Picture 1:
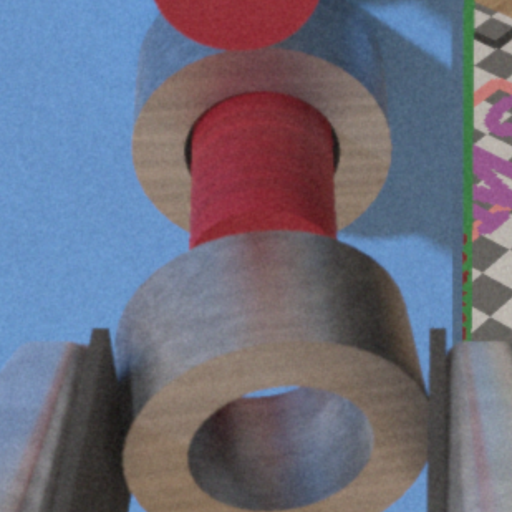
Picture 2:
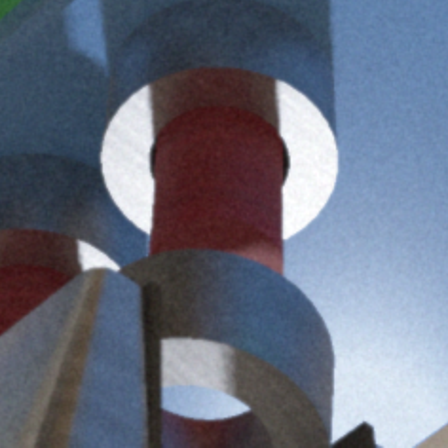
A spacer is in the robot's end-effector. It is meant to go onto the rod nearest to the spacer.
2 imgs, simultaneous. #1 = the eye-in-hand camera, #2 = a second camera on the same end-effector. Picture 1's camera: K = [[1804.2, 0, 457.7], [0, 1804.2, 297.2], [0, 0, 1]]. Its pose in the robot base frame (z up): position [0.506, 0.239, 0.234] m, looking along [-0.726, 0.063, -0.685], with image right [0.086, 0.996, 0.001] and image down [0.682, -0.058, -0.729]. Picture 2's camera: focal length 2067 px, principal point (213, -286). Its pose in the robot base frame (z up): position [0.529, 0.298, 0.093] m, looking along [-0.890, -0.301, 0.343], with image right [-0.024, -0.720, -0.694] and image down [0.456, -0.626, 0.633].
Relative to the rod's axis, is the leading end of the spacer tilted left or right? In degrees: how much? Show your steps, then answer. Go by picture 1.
Leading end at (262, 336)
10 mm back along its center line: (284, 470)
If it were straight, that would be at (264, 470)
The difference has a component of 19.9 px right
At about 19.27 px/mm, that's 19.9 / 19.27 = 1.0 mm
Its tail end leans asin(1.0 / 10) = 6° that way, so its leading end points left
Answer: Left, 6 deg

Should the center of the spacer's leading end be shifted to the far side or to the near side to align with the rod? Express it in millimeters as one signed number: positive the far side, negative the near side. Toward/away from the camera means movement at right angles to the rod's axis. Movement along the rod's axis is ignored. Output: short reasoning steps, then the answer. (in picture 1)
Picture 1: leading end at (262, 336), rod at (264, 267)
Picture 2: leading end at (202, 355), rod at (215, 270)
Let g be the gap along the axis, d the offset away from picture 1's camera, and s the offset to the right in picture 1
s ≈ -0.1 mm
In picture 1 it looks 3.9 mm out along the axis: 0.67 g + 0.74 d = 3.9
In picture 2 it looks 5.2 mm out along the axis: 0.67 g - 0.51 d - 0.53 s = 5.2
Solving: g = 6.9 mm, d = -1.0 mm
Answer: 1.0

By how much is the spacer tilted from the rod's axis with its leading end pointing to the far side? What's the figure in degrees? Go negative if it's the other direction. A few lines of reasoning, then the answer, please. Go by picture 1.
Leading end at (262, 336)
10 mm back along its center line: (284, 470)
If it were straight, that would be at (264, 470)
The difference has a component of 2.1 px to the far side
At about 12.77 px/mm, that's 2.1 / 12.77 = 0.2 mm
Its tail end leans asin(0.2 / 10) = 1° that way, so its leading end points to the near side
Answer: -1
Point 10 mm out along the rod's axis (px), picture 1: (265, 388)
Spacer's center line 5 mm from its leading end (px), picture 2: (195, 410)
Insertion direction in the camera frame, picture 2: [0.02, -0.46, 0.89]
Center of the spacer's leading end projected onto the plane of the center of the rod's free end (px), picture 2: (205, 278)
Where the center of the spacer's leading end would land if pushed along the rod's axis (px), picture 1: (262, 254)
